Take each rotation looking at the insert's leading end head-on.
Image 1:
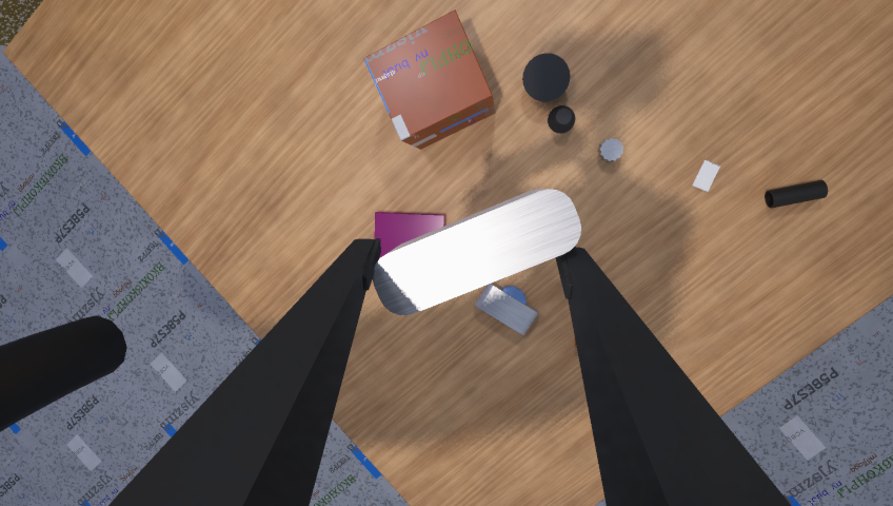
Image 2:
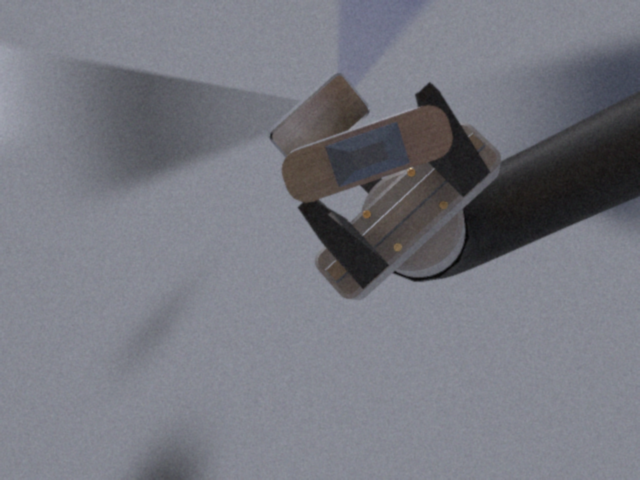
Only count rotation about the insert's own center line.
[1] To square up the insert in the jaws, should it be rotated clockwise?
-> no
